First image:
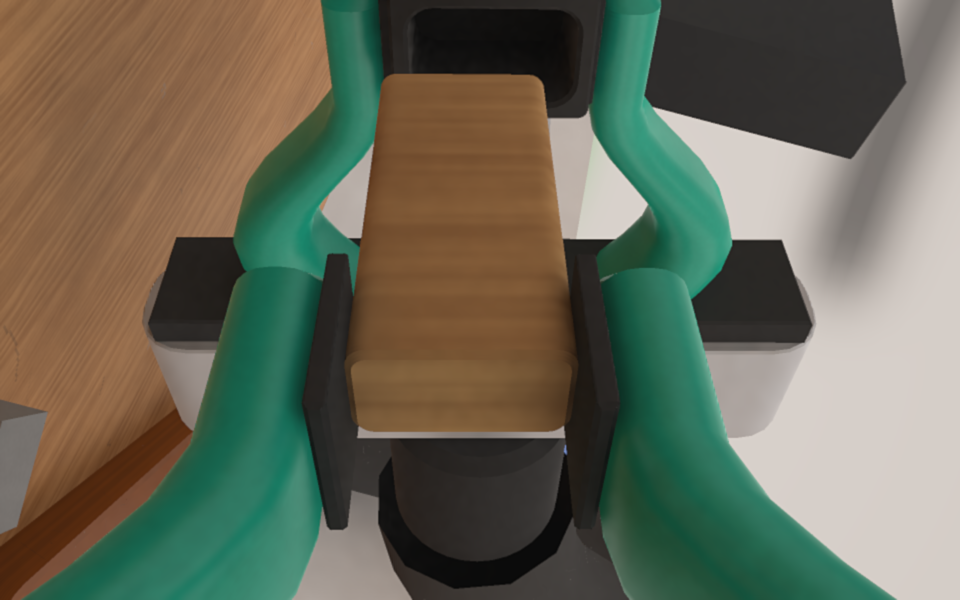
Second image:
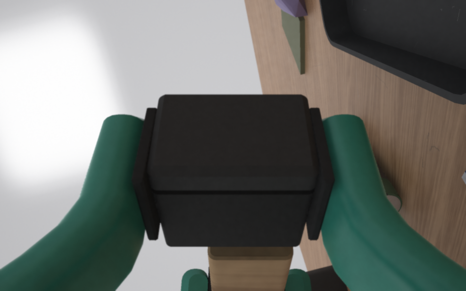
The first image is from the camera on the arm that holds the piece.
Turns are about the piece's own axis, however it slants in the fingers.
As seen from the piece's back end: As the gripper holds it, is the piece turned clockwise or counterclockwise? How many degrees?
0.0°
